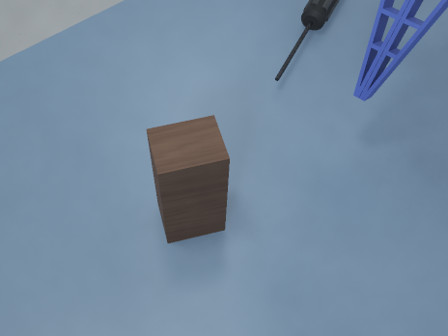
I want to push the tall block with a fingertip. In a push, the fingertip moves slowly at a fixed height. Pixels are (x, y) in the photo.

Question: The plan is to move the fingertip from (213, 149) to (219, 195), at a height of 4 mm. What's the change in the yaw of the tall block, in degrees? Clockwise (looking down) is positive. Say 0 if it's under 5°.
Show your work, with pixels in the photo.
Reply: In the photo, it goes mostly down.
The center of mass is at (189, 184). Projected to the push's height, it's at (190, 213).
The push's line passes right of the center of mass.
Pushing down, right of the center of mass, turns it clockwise.
Answer: 18
